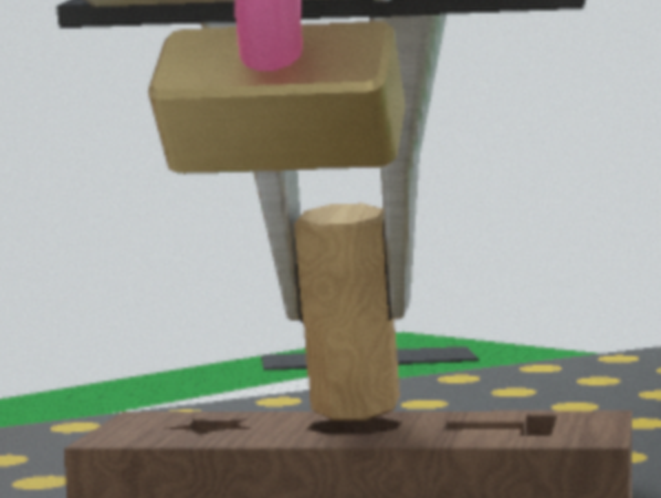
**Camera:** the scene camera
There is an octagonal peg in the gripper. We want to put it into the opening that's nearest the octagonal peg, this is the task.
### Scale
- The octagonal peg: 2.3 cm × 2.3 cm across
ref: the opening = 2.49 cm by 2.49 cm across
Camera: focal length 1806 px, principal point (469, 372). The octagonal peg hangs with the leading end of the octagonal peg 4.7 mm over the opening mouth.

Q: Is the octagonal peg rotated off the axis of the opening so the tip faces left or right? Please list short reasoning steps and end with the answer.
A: Tip at (355, 406)
50 mm back along its center line: (341, 228)
If it were straight, that would be at (349, 222)
The difference has a component of 8.0 px left
At about 3.79 px/mm, that's 8.0 / 3.79 = 2.1 mm
Its upper end leans asin(2.1 / 50) = 2° that way, so its tip points right
=> right
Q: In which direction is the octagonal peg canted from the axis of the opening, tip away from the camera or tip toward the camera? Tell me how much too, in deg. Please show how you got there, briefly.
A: If it were straight, the octagonal peg would be seen about 80° from end-on
It's seen about 69° from end-on
Its upper end leans 80 - 69 = 11° toward the camera, so its tip points away from the camera
=> away, 11 degrees
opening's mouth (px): (354, 425)
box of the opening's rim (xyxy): [306, 417, 401, 434]
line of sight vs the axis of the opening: 79 degrees
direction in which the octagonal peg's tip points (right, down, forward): [0.05, 0.94, 0.34]
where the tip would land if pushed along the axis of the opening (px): (356, 423)
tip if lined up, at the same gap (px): (353, 408)
